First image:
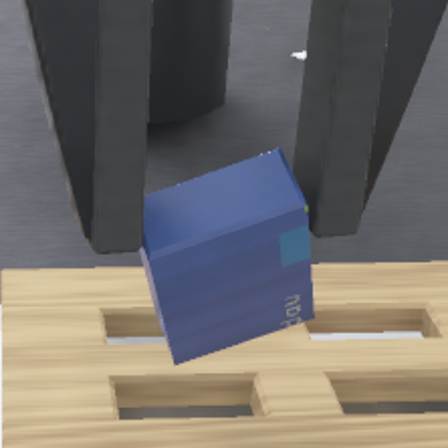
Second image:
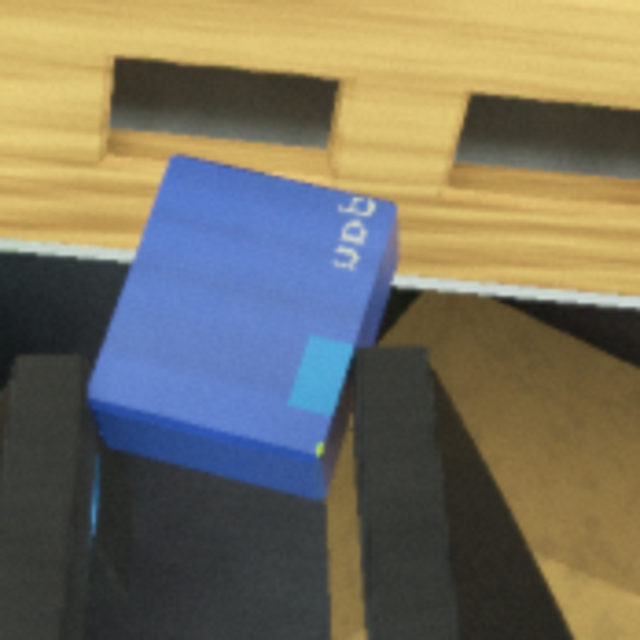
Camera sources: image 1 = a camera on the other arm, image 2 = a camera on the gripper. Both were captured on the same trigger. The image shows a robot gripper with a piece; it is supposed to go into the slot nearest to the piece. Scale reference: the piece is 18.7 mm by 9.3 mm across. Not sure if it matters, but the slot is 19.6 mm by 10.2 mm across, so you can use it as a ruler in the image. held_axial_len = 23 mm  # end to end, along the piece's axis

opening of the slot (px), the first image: x=188, y=395
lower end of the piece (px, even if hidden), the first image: x=233, y=317
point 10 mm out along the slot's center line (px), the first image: x=193, y=329
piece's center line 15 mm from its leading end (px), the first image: x=221, y=244
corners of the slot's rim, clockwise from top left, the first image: x=113, y=378, x=253, y=375, x=266, y=413, x=119, y=416
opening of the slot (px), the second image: x=224, y=123
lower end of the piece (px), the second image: x=289, y=202
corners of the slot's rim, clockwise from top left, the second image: x=113, y=61, x=346, y=85, x=328, y=182, x=105, y=160
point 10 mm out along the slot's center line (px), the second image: x=223, y=195
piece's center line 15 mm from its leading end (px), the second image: x=235, y=365
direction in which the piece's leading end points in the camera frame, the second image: [0.29, -0.91, 0.29]
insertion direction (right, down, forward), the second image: [0.00, -0.74, 0.67]
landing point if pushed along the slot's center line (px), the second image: x=286, y=121
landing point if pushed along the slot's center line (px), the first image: x=226, y=391

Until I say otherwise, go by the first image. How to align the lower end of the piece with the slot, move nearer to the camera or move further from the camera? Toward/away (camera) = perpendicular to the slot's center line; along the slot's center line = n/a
nearer

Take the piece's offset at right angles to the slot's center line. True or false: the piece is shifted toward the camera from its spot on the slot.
False

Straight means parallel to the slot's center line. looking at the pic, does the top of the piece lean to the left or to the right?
left

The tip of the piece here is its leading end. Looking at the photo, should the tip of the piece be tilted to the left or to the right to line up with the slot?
To the left.

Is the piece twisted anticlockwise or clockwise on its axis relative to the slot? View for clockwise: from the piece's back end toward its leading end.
anticlockwise

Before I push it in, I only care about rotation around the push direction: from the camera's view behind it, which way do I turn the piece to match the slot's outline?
Clockwise

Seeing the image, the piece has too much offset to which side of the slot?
The right

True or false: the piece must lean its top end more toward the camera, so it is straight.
False

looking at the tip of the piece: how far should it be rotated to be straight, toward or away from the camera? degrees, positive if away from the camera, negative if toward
-28.3°

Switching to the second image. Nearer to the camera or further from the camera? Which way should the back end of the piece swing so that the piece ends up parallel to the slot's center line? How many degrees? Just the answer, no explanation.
24.5° nearer

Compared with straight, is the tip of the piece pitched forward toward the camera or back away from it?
The tip is pitched forward toward the camera.

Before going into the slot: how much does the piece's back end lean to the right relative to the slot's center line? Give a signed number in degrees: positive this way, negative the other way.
-17.1
